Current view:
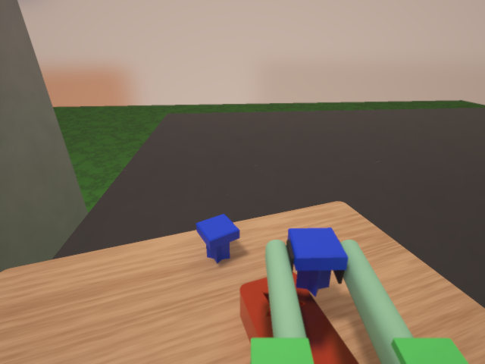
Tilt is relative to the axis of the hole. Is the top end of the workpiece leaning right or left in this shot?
Left.
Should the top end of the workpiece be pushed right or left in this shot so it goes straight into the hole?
Right.
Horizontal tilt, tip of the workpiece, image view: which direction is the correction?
Left
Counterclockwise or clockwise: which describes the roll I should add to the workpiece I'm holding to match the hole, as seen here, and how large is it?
Counterclockwise, 20°.
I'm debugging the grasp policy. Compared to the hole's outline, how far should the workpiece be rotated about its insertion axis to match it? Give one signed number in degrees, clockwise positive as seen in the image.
-20°
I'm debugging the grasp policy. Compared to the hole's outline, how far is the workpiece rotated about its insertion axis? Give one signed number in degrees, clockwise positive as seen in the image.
20°
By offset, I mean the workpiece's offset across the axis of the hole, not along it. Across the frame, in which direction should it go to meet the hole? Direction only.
left
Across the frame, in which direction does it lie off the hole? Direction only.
right
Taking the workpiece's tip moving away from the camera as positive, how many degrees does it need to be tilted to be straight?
3°
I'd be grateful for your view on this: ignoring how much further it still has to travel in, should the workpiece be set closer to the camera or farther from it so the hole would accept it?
closer
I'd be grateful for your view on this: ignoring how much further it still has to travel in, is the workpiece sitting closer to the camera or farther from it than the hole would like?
farther
